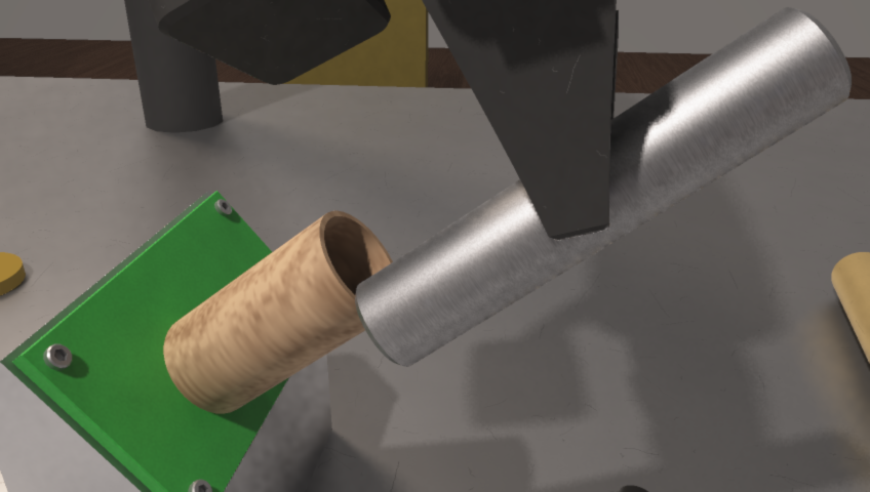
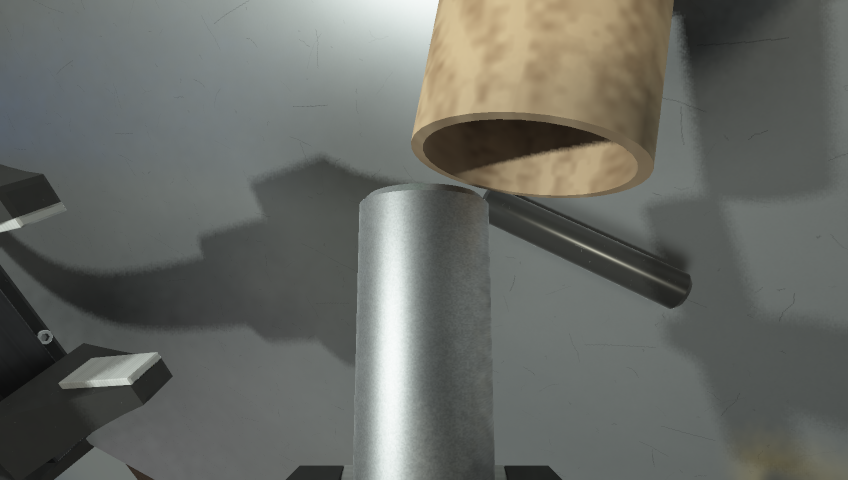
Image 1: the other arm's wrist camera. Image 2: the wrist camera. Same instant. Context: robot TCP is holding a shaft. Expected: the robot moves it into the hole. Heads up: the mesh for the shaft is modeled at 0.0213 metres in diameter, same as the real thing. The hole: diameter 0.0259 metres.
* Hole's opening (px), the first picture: (362, 261)
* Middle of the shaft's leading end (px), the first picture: (380, 327)
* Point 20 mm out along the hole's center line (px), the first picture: (426, 219)
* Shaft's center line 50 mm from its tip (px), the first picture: (576, 204)
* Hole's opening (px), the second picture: (523, 165)
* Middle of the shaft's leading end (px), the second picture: (423, 199)
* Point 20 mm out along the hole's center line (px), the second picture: (497, 323)
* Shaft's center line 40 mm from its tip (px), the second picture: (423, 454)
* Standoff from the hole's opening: 3 mm
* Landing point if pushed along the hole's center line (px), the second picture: (427, 183)
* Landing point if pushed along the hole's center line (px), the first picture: (371, 333)

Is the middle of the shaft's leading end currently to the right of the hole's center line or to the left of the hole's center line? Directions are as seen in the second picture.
Left

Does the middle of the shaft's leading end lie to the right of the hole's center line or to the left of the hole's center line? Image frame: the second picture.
Left

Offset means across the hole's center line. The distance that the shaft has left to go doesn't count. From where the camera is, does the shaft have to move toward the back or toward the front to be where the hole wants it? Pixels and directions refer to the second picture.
front

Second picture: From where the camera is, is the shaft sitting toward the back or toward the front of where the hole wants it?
back

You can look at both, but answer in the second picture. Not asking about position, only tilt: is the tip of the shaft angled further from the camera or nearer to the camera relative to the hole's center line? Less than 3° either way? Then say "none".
none

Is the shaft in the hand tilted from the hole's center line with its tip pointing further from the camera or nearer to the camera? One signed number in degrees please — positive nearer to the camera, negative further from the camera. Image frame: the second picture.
-1.1

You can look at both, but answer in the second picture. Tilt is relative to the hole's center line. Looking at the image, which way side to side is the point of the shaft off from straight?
Left

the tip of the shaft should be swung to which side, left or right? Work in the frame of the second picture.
right
